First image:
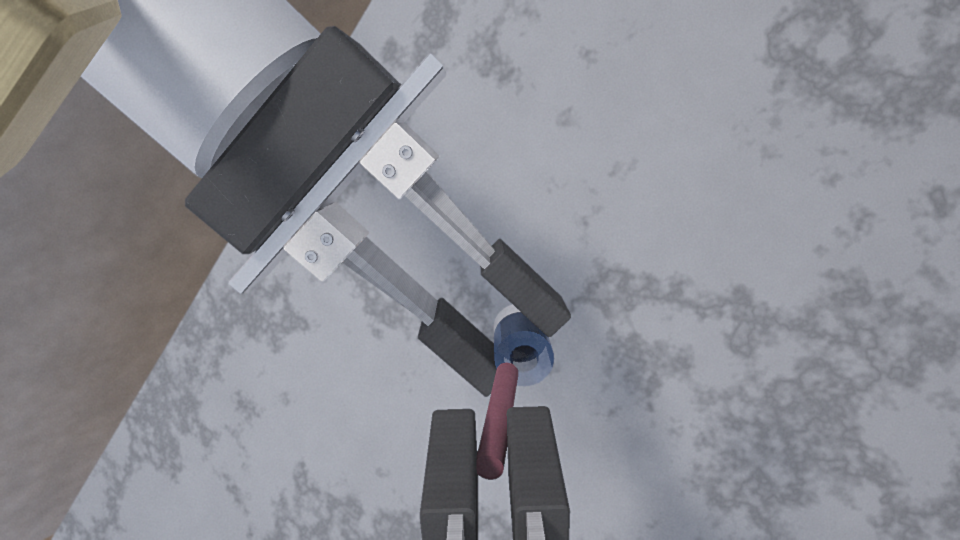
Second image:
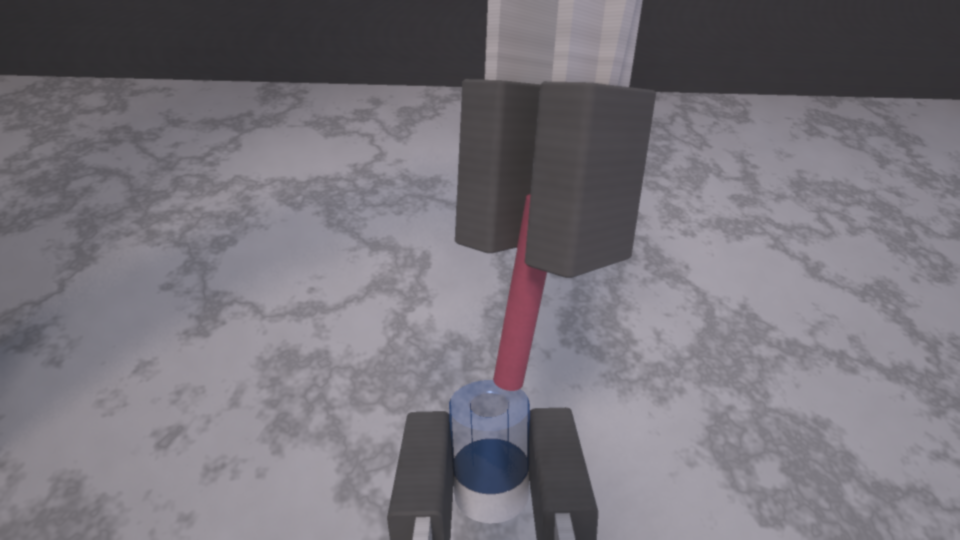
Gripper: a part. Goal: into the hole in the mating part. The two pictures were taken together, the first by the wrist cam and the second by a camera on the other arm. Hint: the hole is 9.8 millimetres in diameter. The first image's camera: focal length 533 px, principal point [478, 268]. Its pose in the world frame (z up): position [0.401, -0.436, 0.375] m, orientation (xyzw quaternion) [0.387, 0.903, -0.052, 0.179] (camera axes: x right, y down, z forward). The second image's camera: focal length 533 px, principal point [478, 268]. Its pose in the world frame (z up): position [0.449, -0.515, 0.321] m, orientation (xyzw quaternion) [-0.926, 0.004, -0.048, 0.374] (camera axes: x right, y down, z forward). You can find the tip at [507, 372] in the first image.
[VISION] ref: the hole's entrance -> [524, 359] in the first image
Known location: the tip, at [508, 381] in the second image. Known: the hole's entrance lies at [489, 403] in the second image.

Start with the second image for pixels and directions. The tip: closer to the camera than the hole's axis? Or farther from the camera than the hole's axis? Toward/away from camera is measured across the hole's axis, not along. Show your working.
The second image: tip at [508, 381], hole at [489, 403]
The first image: tip at [507, 372], hole at [524, 359]
Let g be the gap along the axis, d the offset away from the second image's camera, and s the offset to the right in the second image
s ≈ 4.7 mm
In the second image it looks 5.1 mm out along the axis: 0.79 g + 0.61 d - 0.01 s = 5.1
In the first image it looks -6.1 mm across the axis (right is positive): 0.56 d - 0.83 s = -6.1
Solving: g = 9.5 mm, d = -3.9 mm
Answer: Closer
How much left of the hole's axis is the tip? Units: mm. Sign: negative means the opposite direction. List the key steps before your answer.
Tip at [508, 381], hole at [489, 403]
Gap along the axis ≈ 9.6 mm
Pushed straight in, it lands at [508, 413]
Its miss has a component of 19.1 px right
Scale that way ≈ 4.03 px/mm
Offset = 19.1 / 4.03 = 4.7 mm
Answer: -4.7
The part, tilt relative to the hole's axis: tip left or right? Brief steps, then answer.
Tip at [508, 381]
20 mm back along its center line: [522, 308]
If it were straight, that would be at [507, 306]
The difference has a component of 14.9 px right
At about 4.5 px/mm, that's 14.9 / 4.5 = 3.3 mm
Its rear end leans asin(3.3 / 20) = 9° that way, so its tip points left
Answer: Left
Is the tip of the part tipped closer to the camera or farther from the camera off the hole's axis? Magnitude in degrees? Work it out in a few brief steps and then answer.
If it were straight, the part would be seen about 55° from end-on
It's seen about 54° from end-on
Its rear end leans 55 - 54 = 1° closer to the camera, so its tip points farther from the camera
Answer: Farther, 1°
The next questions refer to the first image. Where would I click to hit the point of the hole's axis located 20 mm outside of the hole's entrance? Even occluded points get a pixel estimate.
[529, 386]
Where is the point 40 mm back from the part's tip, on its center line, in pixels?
[491, 453]
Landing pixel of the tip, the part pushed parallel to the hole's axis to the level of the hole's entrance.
[506, 360]
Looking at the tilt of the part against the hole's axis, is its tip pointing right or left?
Right
